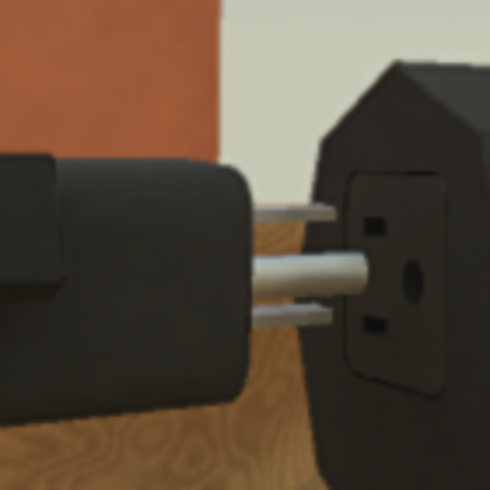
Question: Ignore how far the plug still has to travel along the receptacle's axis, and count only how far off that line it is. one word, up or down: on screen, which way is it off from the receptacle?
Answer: up

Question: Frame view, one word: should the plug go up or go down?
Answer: down
